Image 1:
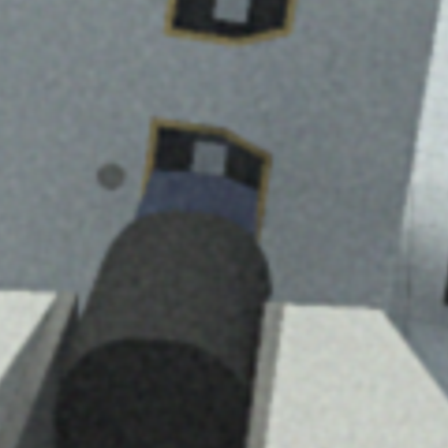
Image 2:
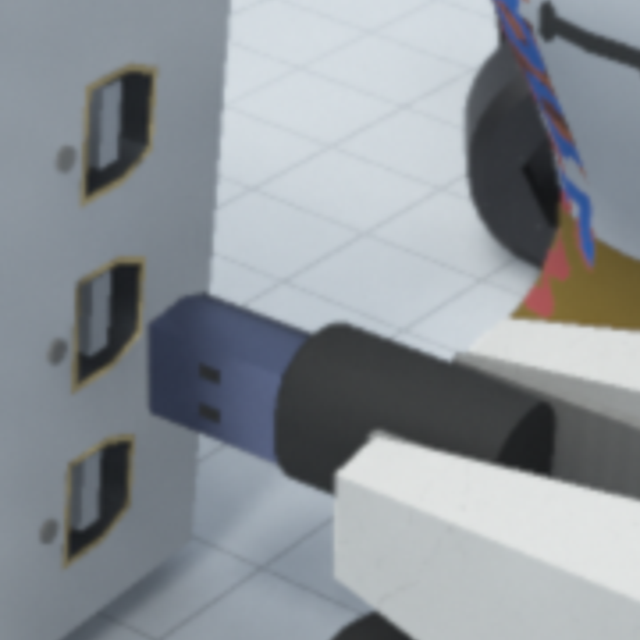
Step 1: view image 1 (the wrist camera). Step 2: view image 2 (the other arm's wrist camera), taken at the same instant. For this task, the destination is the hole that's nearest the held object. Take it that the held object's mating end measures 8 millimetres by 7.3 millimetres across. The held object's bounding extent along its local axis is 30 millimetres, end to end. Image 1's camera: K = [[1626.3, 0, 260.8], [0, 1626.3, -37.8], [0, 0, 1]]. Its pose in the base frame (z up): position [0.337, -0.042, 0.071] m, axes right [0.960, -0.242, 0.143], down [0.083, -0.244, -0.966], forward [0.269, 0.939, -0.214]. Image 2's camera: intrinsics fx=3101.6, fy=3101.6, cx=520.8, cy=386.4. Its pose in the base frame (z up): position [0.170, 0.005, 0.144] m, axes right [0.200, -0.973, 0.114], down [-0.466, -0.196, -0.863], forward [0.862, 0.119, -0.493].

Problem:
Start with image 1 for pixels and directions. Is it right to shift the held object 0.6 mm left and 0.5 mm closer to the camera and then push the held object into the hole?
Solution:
No. Turn the held object 7° clockwise, as seen from its back end. Then make that move, and slide it straight in.
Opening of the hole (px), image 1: (204, 189)
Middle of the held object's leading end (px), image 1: (204, 227)
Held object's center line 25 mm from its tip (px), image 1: (161, 400)
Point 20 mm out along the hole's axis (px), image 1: (174, 305)
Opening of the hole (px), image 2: (108, 316)
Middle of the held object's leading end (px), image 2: (174, 344)
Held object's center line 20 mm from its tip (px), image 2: (404, 434)
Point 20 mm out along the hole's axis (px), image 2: (335, 404)
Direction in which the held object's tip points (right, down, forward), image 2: [-0.87, -0.33, 0.37]
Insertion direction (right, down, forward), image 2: [-0.87, -0.33, 0.37]
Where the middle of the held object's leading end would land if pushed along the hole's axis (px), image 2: (112, 320)
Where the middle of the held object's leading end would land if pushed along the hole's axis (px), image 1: (211, 198)
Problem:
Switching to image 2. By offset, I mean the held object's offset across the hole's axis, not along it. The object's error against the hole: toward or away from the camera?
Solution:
Away
